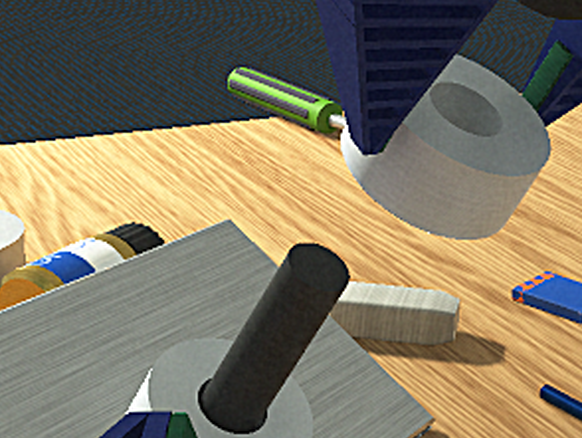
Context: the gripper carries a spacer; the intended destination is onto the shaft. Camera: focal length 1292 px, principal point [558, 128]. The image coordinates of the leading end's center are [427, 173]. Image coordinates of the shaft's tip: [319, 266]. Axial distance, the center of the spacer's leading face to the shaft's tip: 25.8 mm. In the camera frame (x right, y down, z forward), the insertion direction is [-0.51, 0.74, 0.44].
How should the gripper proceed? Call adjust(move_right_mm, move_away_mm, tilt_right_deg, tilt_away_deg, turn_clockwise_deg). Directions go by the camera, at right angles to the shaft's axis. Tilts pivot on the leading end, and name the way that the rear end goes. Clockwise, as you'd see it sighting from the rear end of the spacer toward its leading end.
adjust(-8.4, -11.7, 1, 2, 0)
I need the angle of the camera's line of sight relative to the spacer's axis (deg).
57 degrees
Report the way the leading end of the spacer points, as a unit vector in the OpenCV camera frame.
[-0.49, 0.74, 0.47]
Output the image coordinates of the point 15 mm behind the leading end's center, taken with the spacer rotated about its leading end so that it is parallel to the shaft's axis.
[461, 119]
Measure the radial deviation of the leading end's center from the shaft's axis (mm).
14.4 mm
